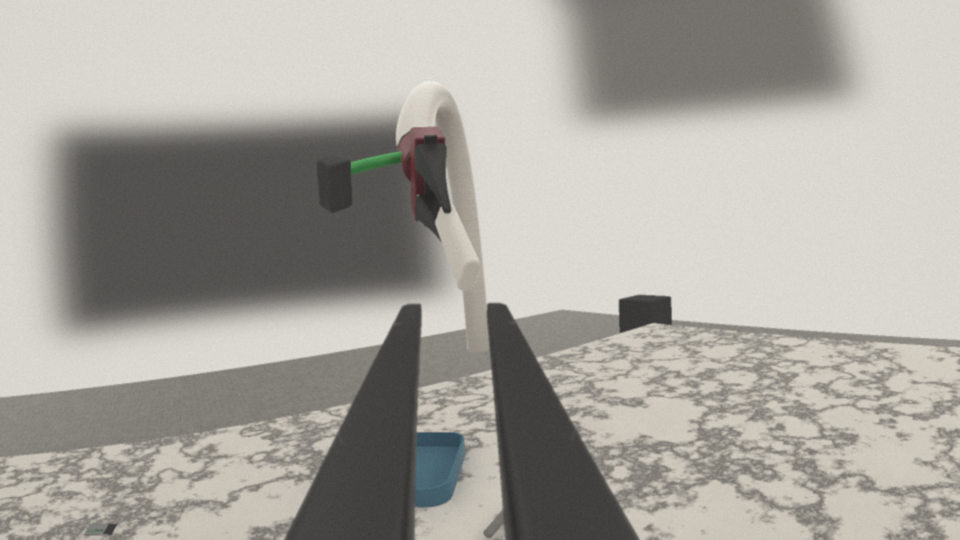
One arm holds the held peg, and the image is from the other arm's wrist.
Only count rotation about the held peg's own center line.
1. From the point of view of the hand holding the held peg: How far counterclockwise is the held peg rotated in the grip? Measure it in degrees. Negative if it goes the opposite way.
18
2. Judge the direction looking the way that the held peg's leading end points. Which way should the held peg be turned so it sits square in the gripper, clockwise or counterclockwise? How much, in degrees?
Clockwise, 18°
